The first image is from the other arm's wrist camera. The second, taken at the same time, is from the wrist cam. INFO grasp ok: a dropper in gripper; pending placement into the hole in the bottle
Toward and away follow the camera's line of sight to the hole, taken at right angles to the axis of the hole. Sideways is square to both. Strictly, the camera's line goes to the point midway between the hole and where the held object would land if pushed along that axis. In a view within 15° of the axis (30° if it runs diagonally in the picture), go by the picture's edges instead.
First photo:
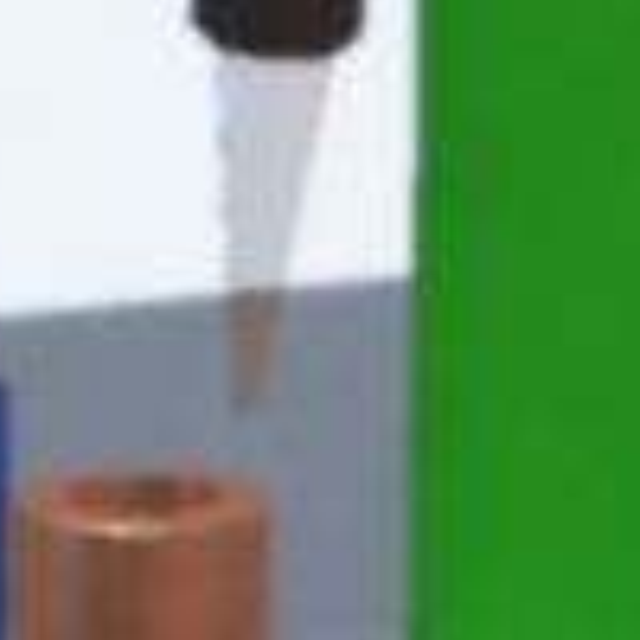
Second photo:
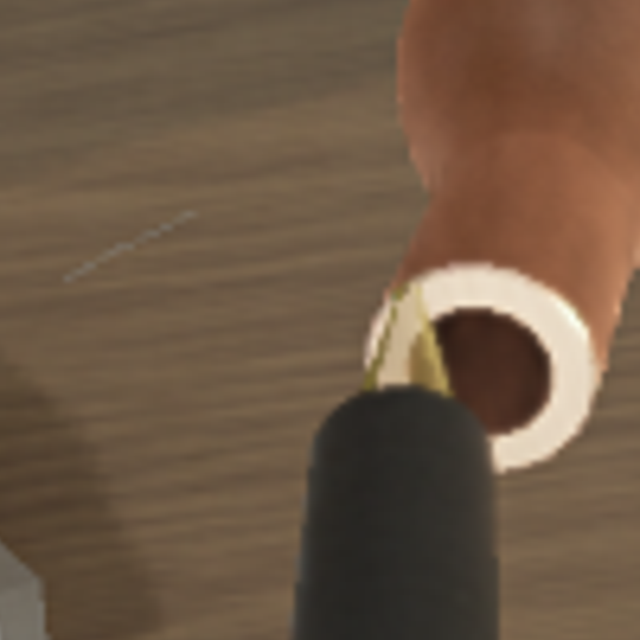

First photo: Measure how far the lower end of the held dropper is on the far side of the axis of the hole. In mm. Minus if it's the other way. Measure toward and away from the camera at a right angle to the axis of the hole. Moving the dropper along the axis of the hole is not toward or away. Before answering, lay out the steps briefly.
The first photo: tip at (243, 412), hole at (139, 494)
The second photo: tip at (409, 291), hole at (480, 373)
Let g be the gap along the axis, d the offset away from the first photo's camera, and s the offset to the right in the first photo
s ≈ 6.7 mm
In the first photo it looks 5.3 mm out along the axis: 0.97 g + 0.23 d = 5.3
In the second photo it looks -6.6 mm across the axis (right is positive): -1.0 d - 0.04 s = -6.6
Solving: g = 4.0 mm, d = 6.3 mm
Answer: 6.3

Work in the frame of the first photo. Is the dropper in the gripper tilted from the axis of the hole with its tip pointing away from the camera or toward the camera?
away

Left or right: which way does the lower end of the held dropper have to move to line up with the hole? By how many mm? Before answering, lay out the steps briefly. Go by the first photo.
Tip at (243, 412), hole at (139, 494)
Gap along the axis ≈ 4.0 mm
Pushed straight in, it lands at (243, 472)
Its miss has a component of 104.5 px right
Scale that way ≈ 15.53 px/mm
Offset = 104.5 / 15.53 = 6.7 mm
Answer: left, 6.7 mm

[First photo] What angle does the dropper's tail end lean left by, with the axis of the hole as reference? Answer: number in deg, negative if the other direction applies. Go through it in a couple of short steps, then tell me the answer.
Tip at (243, 412)
20 mm back along its center line: (268, 119)
If it were straight, that would be at (245, 107)
The difference has a component of 22.2 px right
At about 15.79 px/mm, that's 22.2 / 15.79 = 1.4 mm
Its tail end leans asin(1.4 / 20) = 4° that way, so its tip points left
Answer: -4
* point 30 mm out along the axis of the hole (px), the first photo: (137, 25)
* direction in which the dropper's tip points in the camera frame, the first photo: [-0.07, 0.88, 0.47]
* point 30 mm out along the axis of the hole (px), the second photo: (401, 589)
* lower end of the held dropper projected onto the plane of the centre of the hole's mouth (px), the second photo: (420, 267)
